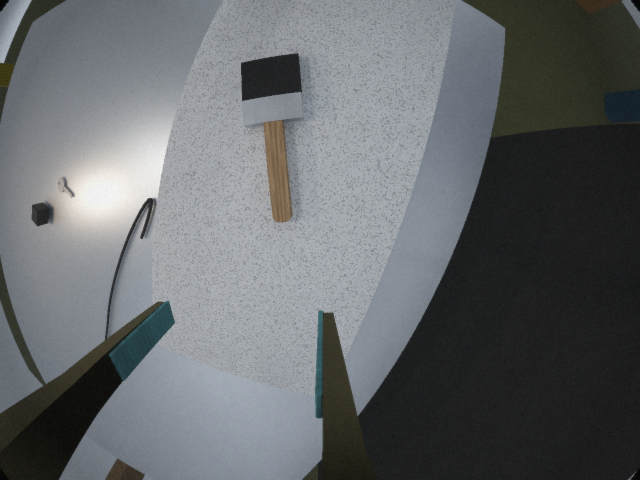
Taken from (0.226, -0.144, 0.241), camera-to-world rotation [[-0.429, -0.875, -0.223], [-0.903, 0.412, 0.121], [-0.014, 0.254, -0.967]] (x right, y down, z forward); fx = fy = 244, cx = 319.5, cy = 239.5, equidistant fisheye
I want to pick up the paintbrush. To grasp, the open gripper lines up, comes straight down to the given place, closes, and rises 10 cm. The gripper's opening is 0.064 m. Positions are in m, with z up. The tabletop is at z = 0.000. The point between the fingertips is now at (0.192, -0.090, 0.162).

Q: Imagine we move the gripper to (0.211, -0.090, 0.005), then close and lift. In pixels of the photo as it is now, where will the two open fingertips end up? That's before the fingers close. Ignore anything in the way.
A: (249, 215) and (313, 214)

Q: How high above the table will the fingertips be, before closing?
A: 0.005 m

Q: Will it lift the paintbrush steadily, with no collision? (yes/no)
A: yes
